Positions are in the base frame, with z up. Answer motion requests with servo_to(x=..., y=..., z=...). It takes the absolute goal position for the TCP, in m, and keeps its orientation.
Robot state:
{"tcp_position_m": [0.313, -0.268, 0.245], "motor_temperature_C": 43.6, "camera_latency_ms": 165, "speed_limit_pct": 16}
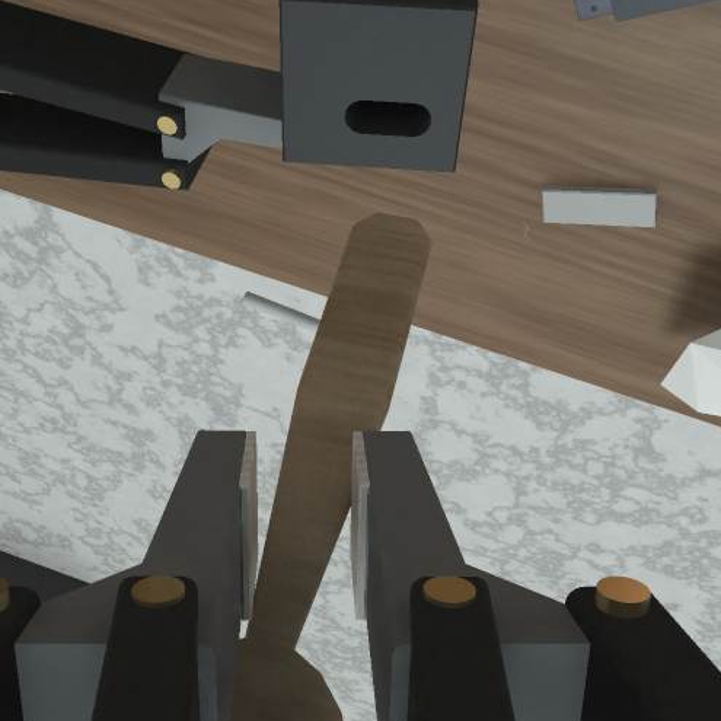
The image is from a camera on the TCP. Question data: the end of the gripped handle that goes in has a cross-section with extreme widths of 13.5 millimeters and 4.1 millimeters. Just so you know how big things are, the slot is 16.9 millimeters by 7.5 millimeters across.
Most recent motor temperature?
43.6 C

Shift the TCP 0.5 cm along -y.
servo_to(x=0.313, y=-0.273, z=0.245)
